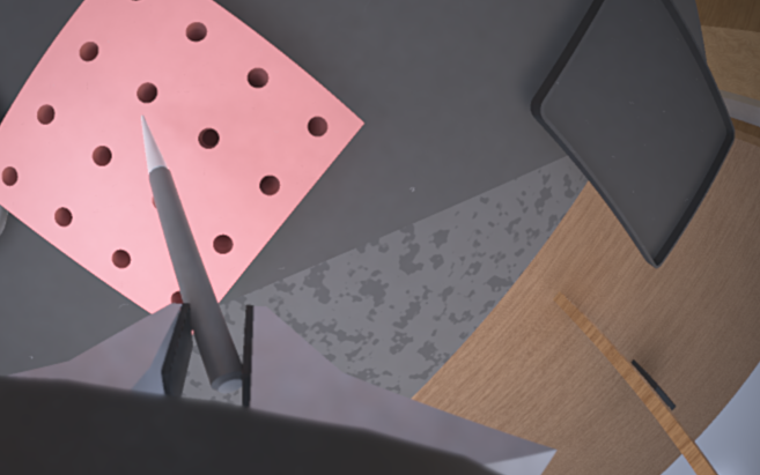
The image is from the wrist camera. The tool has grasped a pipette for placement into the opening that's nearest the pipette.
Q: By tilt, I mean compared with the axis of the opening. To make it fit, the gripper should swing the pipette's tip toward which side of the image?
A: Right

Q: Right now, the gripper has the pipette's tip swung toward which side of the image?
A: Left

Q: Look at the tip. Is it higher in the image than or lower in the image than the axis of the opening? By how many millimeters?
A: lower, 9.5 mm

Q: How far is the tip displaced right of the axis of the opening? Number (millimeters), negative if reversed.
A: -0.2

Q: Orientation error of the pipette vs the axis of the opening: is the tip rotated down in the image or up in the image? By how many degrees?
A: up, 27.5 deg

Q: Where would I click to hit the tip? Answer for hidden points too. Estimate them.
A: (142, 116)

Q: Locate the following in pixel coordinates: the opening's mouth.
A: (147, 92)

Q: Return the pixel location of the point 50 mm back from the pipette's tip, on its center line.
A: (165, 194)

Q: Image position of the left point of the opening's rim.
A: (136, 93)

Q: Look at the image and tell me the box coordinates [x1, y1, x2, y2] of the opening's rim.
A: [136, 82, 157, 103]

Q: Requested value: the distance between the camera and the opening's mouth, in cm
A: 16.4 cm

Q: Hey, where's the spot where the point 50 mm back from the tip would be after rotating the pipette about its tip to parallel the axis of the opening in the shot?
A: (105, 108)

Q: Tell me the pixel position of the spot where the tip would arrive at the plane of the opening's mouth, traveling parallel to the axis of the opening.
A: (147, 117)
